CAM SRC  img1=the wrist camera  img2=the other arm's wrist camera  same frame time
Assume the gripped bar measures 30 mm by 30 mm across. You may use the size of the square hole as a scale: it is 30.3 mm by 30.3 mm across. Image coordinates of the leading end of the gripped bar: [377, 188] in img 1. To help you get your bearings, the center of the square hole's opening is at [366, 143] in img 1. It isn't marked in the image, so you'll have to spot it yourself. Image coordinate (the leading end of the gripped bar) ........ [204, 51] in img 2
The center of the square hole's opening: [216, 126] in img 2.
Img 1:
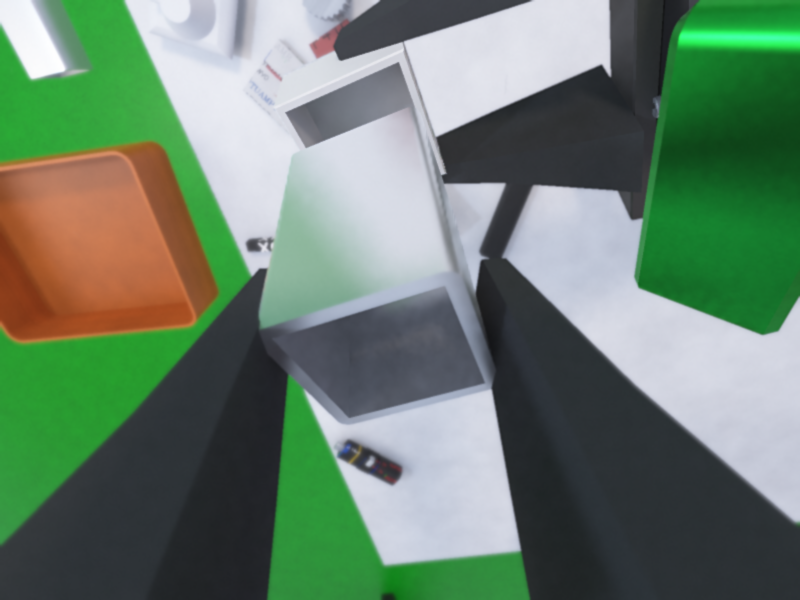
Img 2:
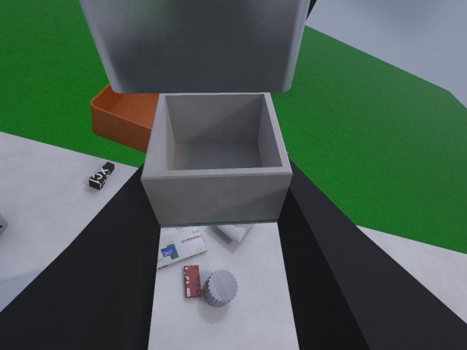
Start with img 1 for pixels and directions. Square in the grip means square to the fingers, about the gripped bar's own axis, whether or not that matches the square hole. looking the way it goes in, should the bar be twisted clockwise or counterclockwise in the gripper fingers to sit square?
clockwise
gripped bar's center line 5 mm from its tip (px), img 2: [203, 23]
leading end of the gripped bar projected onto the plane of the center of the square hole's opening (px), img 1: [374, 147]
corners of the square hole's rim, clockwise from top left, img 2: [165, 95], [264, 93], [282, 166], [150, 171]

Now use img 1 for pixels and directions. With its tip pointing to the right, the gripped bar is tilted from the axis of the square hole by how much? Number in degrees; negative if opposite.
0
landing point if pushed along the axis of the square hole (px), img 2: [209, 130]
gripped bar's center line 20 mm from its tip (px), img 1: [380, 242]

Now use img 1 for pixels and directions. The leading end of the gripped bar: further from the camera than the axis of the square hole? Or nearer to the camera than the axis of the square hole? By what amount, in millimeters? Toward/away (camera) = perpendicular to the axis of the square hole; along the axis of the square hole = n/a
1 mm further
